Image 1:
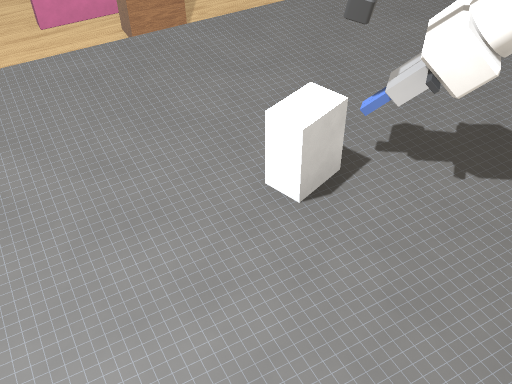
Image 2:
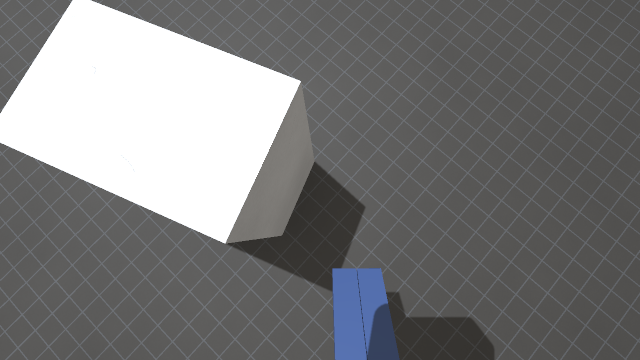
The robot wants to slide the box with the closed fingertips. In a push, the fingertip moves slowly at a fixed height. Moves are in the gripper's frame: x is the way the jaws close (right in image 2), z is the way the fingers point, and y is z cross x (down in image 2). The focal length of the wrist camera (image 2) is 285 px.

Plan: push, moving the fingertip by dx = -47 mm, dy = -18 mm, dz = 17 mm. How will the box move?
It slides, and turns clockwise by about 15° (seen from above).
